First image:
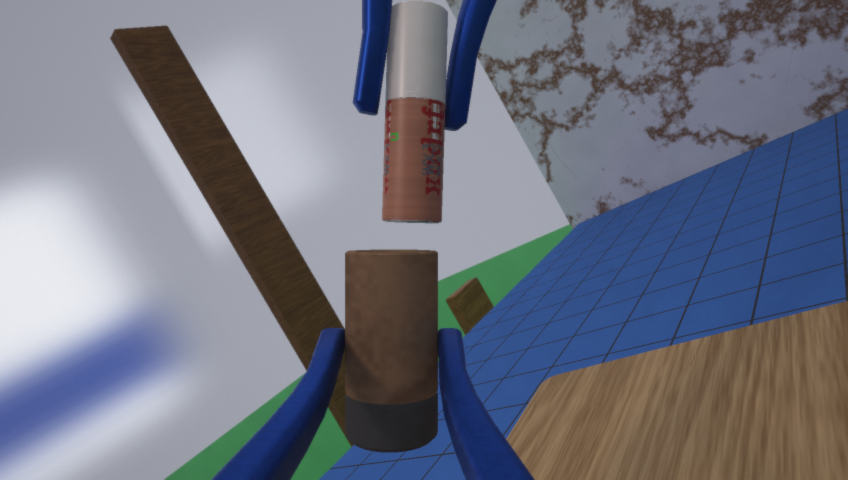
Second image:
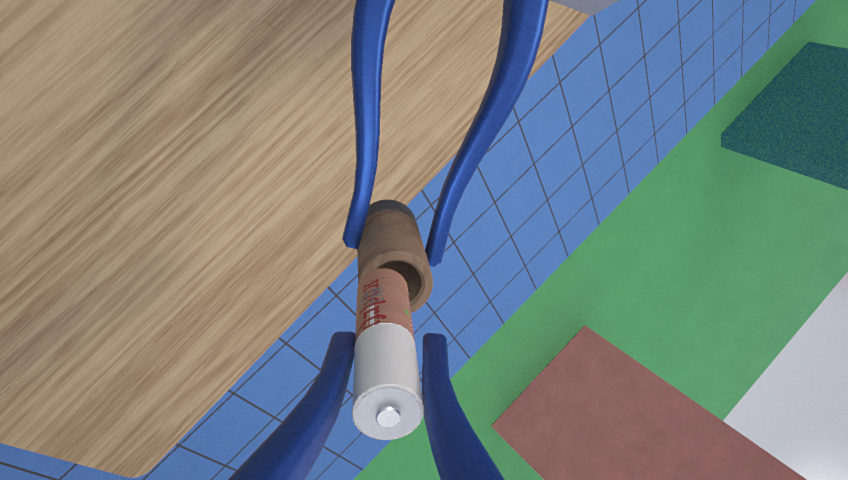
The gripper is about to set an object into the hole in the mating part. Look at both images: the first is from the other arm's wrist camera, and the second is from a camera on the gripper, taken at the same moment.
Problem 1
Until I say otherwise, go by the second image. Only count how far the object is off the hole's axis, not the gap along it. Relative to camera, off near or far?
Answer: Near
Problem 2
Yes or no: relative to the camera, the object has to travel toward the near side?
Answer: No
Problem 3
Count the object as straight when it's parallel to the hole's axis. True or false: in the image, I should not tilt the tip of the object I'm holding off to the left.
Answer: False
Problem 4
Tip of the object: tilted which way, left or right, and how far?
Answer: 2° to the right
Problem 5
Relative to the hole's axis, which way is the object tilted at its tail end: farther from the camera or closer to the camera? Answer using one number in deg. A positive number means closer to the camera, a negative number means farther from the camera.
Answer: 0
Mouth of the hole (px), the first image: (391, 251)
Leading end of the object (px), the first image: (411, 222)
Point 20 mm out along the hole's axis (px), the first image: (391, 167)
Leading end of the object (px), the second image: (382, 290)
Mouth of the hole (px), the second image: (396, 285)
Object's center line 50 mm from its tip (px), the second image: (388, 413)
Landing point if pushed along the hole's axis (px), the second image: (381, 278)
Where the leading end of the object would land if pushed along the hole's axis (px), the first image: (411, 251)
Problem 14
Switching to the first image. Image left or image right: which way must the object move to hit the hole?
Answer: Image left
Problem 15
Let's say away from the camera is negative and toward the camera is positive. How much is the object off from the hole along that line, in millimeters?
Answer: +1.4 mm
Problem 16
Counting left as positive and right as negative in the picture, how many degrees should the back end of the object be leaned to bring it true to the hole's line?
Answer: 2°
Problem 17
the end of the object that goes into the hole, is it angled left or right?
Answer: left
